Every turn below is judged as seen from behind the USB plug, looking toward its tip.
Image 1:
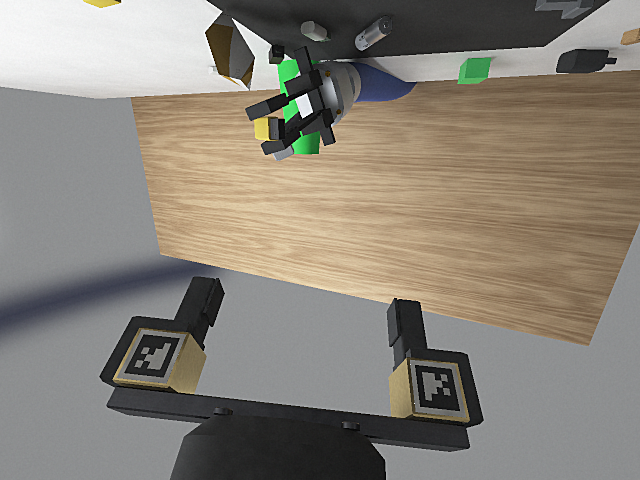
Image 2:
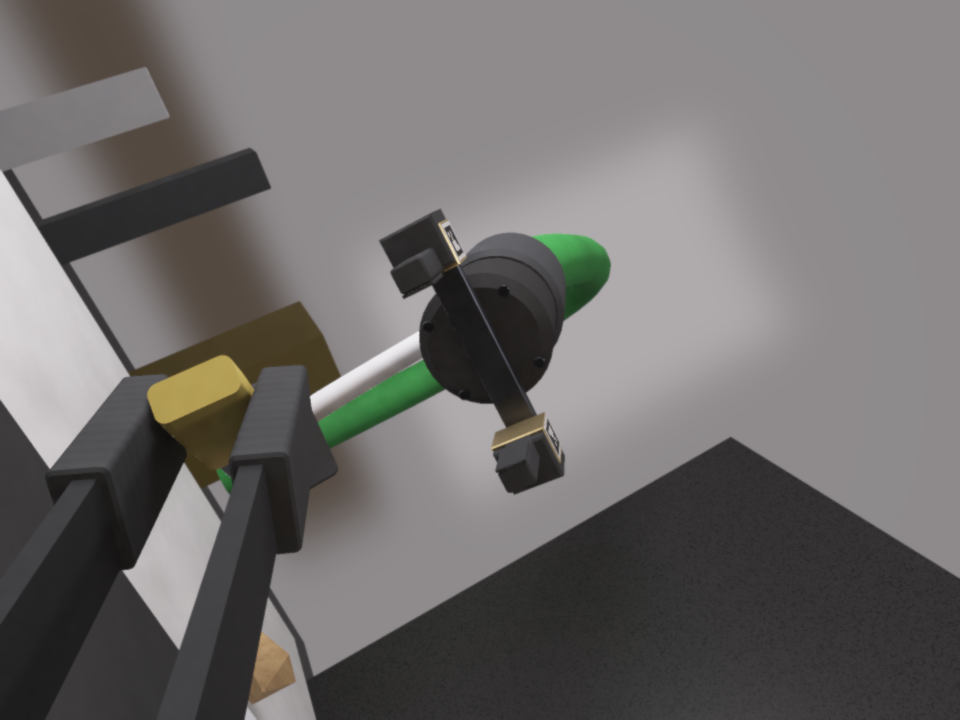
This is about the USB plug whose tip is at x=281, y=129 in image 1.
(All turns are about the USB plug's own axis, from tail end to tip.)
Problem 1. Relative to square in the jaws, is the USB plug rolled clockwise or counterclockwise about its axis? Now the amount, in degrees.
22° counterclockwise
